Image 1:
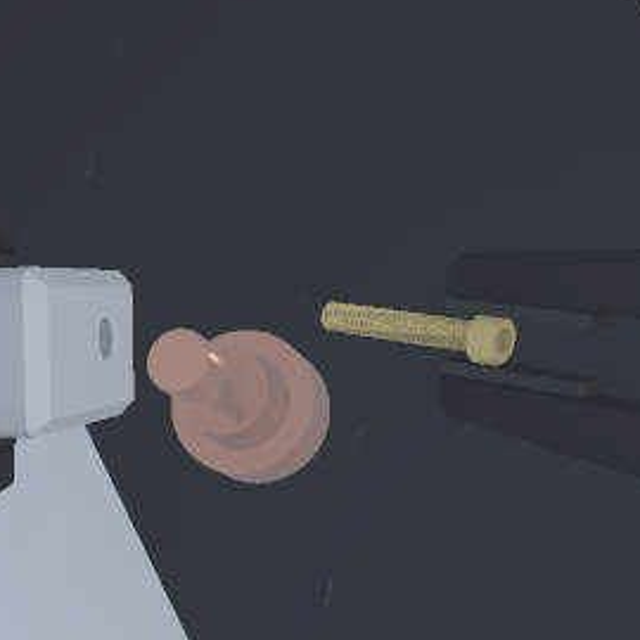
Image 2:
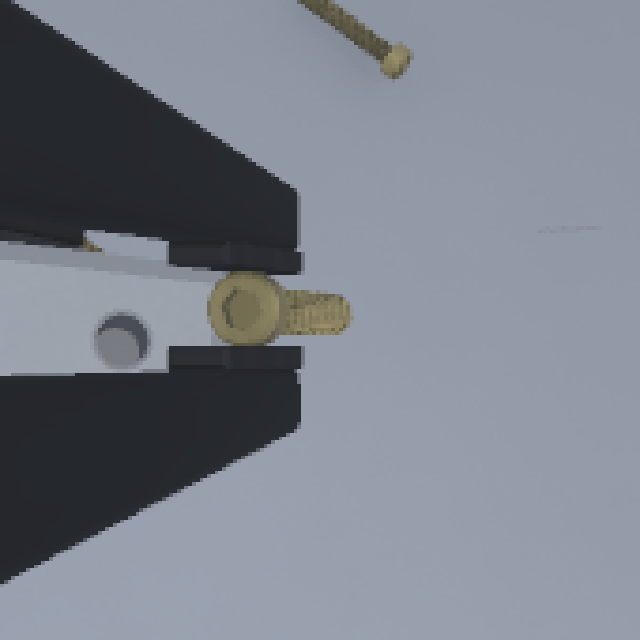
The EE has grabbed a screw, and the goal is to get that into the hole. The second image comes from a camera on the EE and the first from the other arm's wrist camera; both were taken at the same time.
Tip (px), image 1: (329, 315)
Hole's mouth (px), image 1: (108, 338)
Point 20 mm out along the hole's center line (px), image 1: (256, 337)
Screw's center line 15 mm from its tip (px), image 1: (426, 329)
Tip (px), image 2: (333, 314)
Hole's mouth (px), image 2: (122, 340)
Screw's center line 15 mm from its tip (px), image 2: (282, 311)
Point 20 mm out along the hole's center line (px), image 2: (133, 322)
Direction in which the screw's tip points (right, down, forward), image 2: [0.32, -0.03, 0.95]
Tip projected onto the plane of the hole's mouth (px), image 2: (293, 338)
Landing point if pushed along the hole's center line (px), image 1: (153, 318)
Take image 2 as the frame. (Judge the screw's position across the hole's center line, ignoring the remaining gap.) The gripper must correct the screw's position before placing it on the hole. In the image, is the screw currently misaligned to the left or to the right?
To the right
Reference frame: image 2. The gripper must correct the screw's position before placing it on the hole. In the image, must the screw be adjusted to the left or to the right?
To the left
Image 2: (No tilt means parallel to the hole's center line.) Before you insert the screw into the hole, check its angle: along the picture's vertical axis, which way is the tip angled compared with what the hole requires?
Up
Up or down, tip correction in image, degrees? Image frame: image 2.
Down 5°
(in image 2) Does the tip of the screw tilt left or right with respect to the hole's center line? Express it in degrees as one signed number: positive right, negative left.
26
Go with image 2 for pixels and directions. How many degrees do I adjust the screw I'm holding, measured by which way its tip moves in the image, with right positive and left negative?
-26°
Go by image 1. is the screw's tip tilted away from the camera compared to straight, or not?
yes
